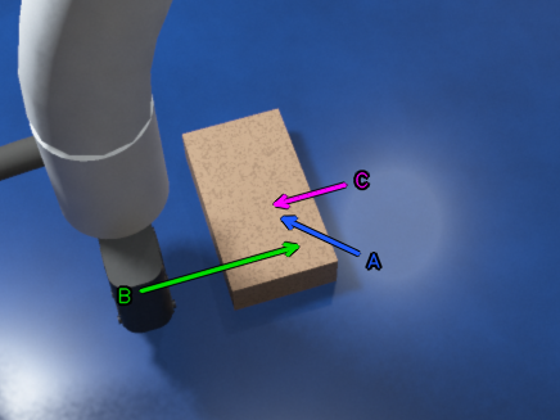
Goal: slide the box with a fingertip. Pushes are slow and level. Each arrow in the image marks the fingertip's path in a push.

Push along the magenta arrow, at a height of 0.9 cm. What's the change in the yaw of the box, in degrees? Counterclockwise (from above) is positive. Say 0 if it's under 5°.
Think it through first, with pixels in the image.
The push goes from (344, 185) to (276, 204).
In the image, it goes mostly left.
The center of mass is at (257, 205).
The push's line passes through the center of mass.
Pushing left, through the center of mass, slides it with almost no turn.
Answer: 0
